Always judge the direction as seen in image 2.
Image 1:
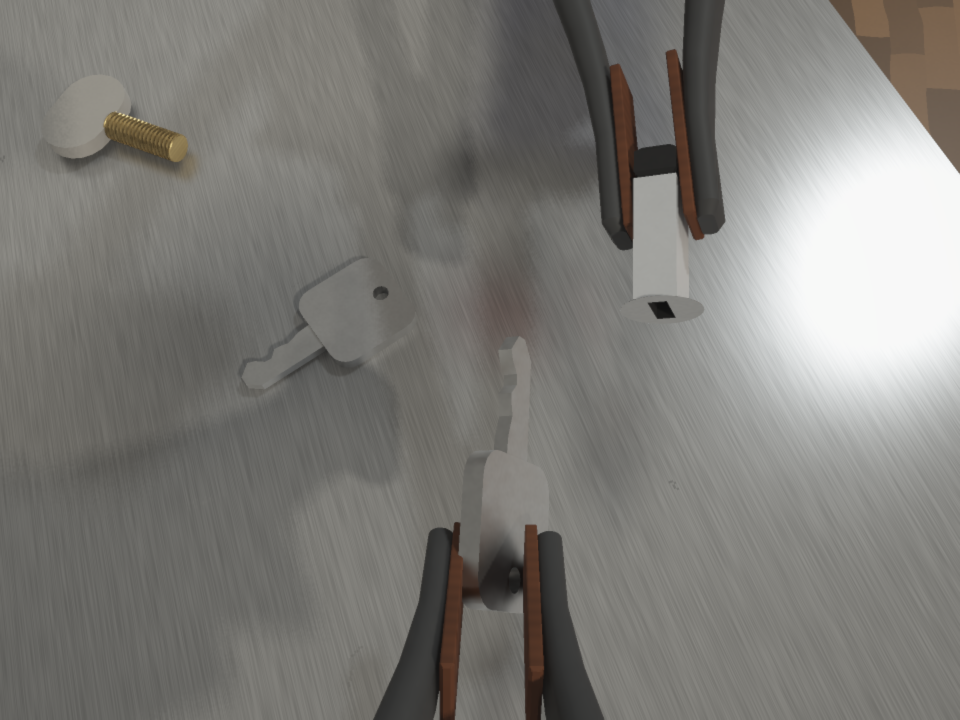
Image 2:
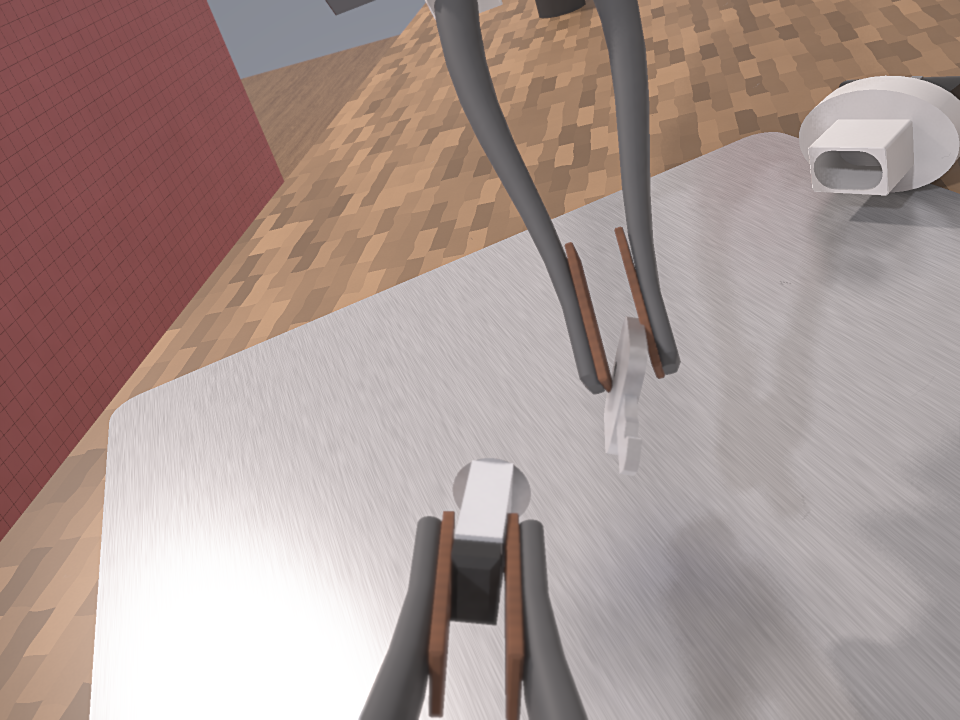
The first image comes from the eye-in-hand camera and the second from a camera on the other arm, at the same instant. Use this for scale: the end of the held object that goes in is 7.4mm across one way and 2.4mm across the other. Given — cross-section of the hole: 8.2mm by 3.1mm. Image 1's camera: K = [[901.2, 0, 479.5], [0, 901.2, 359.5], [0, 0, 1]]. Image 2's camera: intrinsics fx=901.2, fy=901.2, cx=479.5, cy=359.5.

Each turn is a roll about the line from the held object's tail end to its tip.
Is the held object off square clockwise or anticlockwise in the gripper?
clockwise
